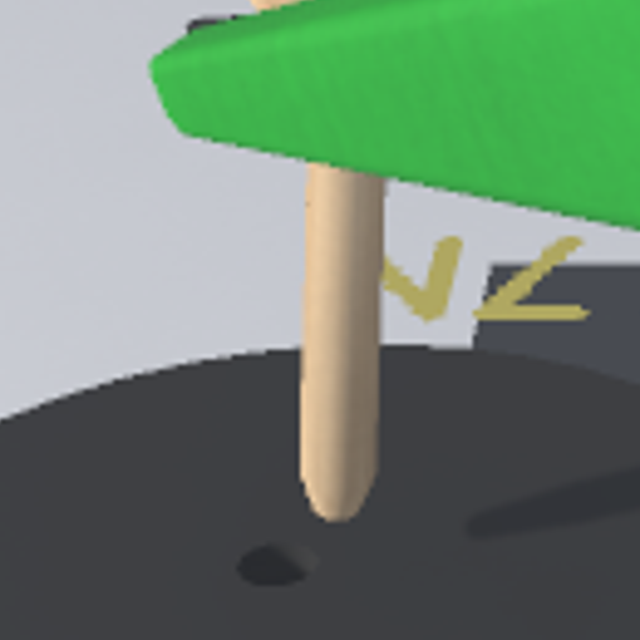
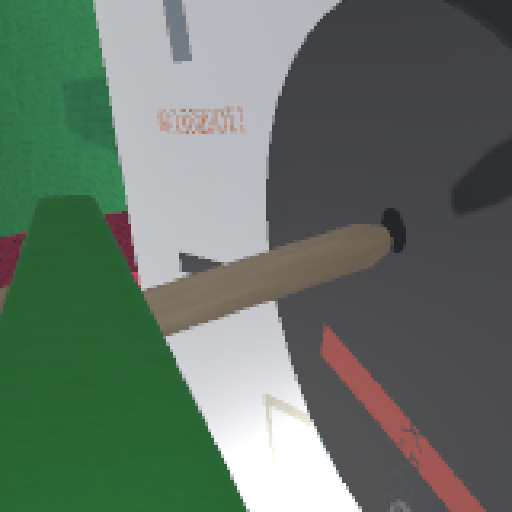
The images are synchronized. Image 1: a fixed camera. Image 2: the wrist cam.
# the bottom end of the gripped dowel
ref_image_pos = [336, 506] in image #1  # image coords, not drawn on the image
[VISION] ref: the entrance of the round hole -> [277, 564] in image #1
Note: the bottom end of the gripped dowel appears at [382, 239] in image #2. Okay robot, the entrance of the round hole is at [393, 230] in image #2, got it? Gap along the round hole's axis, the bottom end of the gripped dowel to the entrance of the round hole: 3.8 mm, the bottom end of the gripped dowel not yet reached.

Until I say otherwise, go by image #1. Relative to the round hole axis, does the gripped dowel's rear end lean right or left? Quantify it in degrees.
Right, 7°
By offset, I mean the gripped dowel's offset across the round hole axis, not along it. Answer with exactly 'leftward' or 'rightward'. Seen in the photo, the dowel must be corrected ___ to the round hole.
leftward
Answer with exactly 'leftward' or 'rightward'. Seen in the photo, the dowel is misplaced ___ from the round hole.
rightward
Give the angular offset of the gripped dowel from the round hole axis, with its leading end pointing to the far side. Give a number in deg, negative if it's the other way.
5
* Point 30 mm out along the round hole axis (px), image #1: [213, 99]
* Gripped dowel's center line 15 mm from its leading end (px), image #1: [343, 285]
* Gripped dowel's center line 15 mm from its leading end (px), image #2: [254, 280]
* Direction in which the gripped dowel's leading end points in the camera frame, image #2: [0.87, -0.33, 0.36]
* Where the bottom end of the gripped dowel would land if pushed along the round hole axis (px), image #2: [415, 232]
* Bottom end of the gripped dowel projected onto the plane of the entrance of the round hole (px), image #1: [344, 562]
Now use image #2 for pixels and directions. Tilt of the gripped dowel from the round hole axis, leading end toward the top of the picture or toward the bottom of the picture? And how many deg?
Up, 4°
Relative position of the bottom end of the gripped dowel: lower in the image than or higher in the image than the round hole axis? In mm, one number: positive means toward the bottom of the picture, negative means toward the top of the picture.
0.6
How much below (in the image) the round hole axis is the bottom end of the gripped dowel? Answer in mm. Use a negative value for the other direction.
0.6
